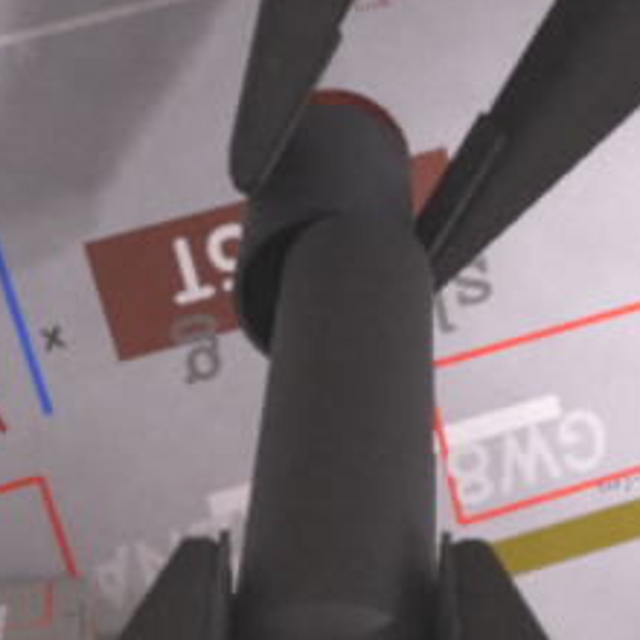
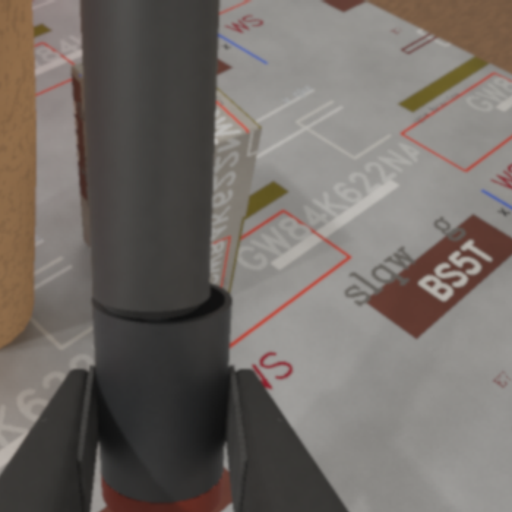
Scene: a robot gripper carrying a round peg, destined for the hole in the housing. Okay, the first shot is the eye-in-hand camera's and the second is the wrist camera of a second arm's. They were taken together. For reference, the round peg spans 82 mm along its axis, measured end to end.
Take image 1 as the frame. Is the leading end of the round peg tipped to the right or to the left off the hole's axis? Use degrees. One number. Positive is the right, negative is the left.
1

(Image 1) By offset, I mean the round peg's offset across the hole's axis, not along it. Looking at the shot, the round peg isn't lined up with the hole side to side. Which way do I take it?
Left

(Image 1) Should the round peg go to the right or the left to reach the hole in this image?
The left

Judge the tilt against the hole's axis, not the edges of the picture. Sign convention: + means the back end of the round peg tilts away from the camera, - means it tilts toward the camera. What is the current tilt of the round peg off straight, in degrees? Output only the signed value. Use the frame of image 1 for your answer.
+2

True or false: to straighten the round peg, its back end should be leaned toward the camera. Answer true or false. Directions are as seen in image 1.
true

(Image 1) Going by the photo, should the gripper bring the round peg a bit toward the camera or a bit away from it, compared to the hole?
A bit away from the camera, 4.6 mm.

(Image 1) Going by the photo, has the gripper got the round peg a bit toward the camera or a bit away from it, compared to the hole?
A bit toward the camera, 4.6 mm.

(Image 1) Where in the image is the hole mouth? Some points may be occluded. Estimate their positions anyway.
(324, 297)

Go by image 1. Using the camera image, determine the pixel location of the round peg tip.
(358, 274)

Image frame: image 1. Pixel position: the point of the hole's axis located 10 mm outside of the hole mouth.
(321, 332)

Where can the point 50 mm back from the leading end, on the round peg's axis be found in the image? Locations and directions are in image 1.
(343, 492)

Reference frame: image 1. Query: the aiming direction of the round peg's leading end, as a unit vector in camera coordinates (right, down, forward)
[0.04, -0.69, 0.73]

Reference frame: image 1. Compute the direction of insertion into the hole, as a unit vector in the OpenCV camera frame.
[0.02, -0.67, 0.75]

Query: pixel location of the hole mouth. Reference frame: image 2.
(162, 297)

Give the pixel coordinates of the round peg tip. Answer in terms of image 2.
(151, 303)

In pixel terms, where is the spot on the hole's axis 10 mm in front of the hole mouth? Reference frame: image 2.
(162, 247)

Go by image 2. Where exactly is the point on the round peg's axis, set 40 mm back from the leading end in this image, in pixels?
(150, 62)

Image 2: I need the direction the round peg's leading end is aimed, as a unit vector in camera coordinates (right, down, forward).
[0.00, 0.90, 0.43]

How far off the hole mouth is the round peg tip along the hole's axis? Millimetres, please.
1.2 mm

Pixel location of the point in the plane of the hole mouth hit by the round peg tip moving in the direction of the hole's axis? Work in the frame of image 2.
(151, 309)

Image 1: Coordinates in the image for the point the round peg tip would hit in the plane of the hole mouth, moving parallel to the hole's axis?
(358, 270)

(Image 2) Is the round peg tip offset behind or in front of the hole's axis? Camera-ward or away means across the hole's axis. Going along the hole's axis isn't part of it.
In front
